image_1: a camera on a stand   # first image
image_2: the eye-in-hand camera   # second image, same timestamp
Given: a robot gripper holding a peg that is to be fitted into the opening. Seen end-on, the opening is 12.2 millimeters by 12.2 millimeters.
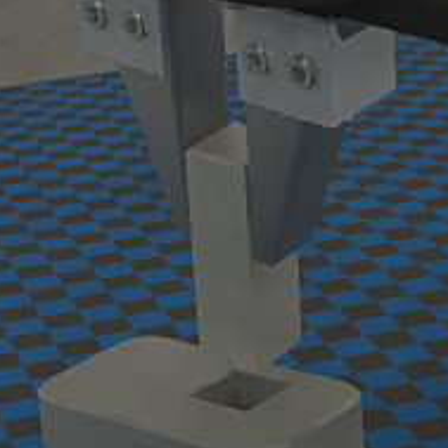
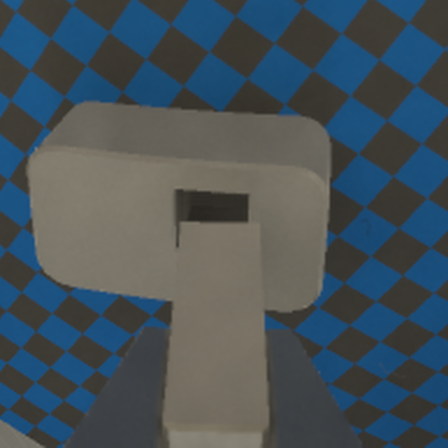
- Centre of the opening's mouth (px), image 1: (240, 389)
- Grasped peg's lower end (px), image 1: (250, 348)
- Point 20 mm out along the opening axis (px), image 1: (230, 278)
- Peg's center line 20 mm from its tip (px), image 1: (244, 245)
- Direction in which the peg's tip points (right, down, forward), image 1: [0.06, 0.88, 0.47]
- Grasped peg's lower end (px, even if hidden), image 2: (219, 247)
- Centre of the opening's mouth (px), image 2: (211, 223)
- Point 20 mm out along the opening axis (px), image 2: (188, 295)
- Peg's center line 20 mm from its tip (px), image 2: (217, 342)
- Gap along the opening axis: 8 mm
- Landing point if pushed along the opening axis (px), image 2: (226, 222)
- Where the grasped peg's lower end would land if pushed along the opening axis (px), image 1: (254, 391)
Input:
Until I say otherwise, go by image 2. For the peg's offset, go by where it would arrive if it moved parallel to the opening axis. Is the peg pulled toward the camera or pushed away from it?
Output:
pulled
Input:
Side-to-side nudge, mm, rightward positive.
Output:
-2 mm
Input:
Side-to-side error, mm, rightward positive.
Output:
2 mm
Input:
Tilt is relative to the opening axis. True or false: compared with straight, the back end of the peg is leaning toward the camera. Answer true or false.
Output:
false
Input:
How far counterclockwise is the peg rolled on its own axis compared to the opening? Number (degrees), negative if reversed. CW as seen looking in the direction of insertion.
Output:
-1.1
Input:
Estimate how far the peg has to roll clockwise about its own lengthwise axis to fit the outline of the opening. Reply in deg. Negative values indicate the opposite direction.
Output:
-1.1
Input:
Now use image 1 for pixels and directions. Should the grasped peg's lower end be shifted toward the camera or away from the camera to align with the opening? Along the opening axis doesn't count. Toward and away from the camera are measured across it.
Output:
Away
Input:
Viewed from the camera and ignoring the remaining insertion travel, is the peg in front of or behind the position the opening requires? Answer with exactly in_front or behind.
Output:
in_front
